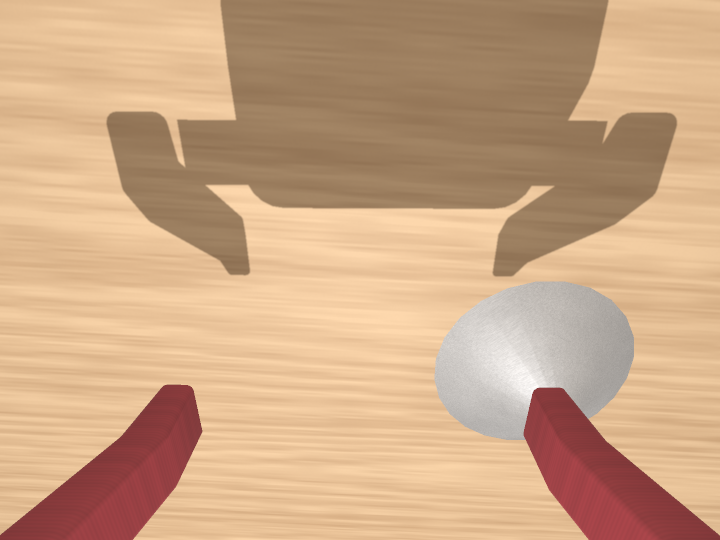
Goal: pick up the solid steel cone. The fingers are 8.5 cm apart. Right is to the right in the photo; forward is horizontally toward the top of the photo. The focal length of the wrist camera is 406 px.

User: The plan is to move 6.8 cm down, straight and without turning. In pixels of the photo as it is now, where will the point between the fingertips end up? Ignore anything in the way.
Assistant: (363, 290)

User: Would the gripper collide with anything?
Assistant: Yes.

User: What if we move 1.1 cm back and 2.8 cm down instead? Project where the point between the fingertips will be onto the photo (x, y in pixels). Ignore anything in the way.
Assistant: (362, 375)
